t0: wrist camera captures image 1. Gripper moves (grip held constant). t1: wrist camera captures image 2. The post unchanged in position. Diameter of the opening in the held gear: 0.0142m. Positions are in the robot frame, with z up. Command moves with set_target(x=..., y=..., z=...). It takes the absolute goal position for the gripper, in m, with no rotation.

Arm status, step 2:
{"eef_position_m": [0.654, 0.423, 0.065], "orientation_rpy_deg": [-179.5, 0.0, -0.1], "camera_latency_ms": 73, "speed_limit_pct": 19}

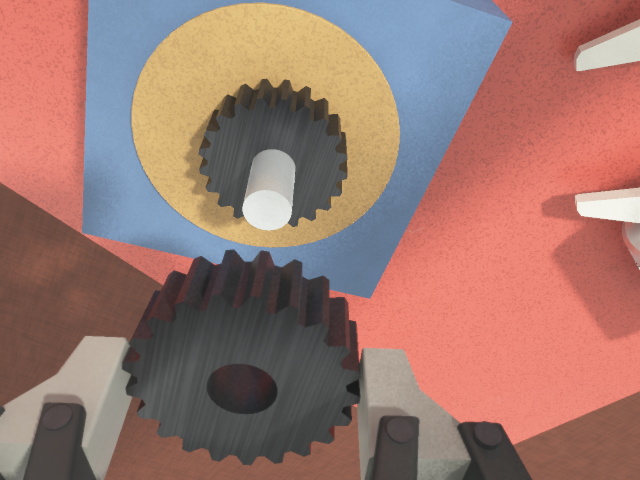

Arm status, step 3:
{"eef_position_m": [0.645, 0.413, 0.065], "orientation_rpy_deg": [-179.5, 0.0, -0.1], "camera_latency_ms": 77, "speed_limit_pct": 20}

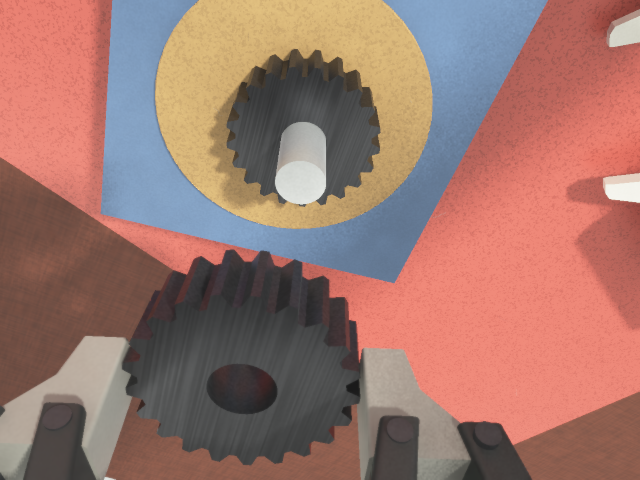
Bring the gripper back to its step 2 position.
set_target(x=0.654, y=0.423, z=0.065)
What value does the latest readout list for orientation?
[-179.5, 0.0, -0.1]
